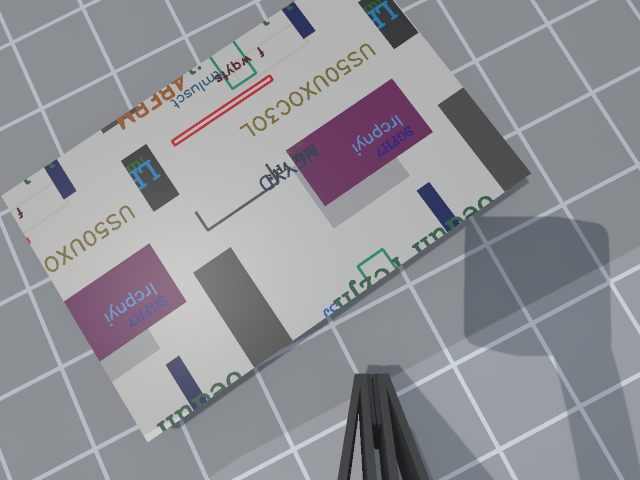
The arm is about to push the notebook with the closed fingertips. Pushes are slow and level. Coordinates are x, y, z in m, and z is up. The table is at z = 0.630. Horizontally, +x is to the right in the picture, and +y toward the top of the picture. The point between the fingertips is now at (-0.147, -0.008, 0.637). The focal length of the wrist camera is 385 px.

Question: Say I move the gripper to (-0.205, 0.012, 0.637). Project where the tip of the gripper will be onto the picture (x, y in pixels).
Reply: (170, 314)

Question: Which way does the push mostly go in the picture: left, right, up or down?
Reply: left

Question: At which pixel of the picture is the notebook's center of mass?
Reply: (264, 189)

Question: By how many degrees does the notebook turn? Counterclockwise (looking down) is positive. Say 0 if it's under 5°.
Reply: -23
